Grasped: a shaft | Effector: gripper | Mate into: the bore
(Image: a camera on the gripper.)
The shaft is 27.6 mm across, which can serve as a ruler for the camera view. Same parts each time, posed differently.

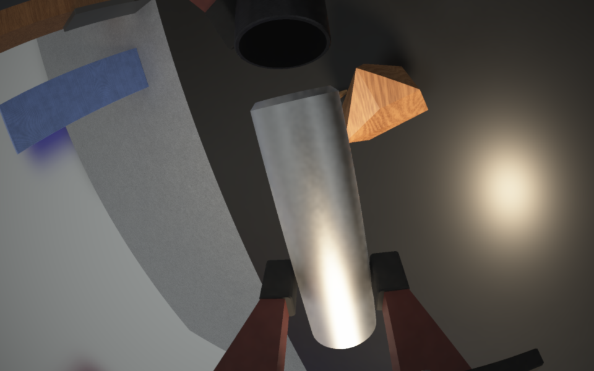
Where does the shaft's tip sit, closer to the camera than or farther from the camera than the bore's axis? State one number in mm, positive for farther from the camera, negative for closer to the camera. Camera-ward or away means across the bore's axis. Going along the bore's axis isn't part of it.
3
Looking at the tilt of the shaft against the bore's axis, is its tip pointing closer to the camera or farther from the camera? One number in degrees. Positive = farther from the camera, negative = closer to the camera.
-24
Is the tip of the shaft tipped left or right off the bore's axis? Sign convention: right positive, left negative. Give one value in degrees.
-9
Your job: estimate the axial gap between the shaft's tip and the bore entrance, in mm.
16

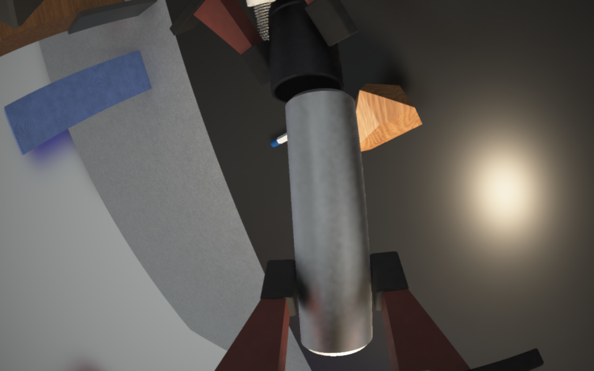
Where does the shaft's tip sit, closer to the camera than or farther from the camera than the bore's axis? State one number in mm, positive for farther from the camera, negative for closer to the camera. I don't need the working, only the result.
-4
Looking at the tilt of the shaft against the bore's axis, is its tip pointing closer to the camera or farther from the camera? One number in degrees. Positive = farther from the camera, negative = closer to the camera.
0
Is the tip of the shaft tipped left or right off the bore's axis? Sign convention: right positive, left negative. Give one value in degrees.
0
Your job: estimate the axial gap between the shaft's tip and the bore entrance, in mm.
7

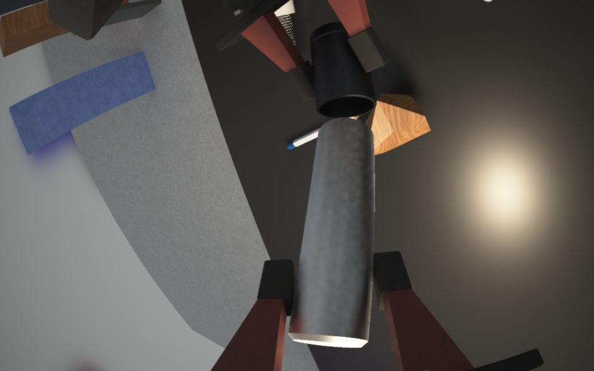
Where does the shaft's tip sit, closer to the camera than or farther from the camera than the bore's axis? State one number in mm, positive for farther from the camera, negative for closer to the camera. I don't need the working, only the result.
0
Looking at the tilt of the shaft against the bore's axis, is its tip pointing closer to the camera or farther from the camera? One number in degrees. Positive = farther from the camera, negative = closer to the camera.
28
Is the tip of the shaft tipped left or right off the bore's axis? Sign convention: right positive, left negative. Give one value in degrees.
6
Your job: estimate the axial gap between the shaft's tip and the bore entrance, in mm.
14

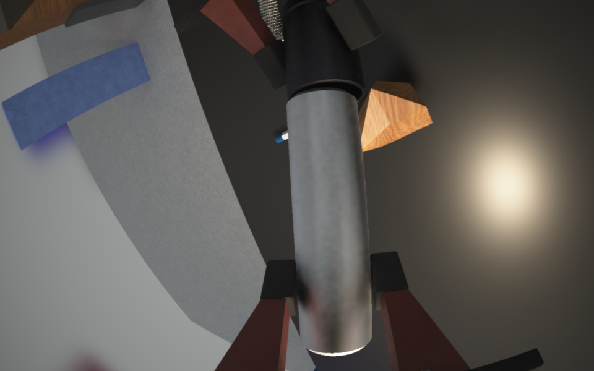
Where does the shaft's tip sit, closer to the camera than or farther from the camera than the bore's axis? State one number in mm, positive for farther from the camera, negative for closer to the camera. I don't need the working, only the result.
1
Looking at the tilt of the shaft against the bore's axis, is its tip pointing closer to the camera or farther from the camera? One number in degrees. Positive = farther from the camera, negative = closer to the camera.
1
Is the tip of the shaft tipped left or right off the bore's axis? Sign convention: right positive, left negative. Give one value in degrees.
1
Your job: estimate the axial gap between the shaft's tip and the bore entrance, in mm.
1

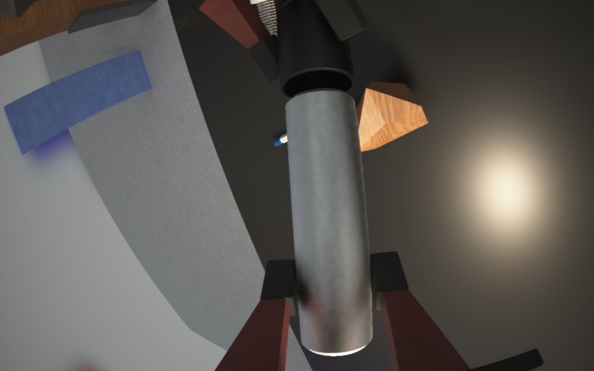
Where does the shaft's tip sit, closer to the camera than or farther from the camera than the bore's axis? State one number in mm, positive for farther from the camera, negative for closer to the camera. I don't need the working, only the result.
0
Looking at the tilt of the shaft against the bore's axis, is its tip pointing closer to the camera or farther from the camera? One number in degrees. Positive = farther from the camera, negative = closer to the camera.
0
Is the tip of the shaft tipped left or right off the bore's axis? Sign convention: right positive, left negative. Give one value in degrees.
0
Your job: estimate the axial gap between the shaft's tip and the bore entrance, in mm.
6
